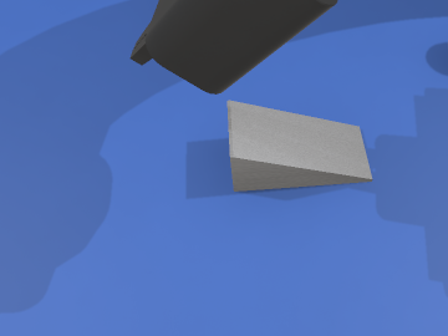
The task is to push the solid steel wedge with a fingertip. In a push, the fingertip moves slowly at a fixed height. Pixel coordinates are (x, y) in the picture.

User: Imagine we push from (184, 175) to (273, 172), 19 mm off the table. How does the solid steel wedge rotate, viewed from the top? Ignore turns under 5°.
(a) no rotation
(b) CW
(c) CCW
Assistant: c

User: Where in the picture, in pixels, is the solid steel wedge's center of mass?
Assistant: (280, 148)
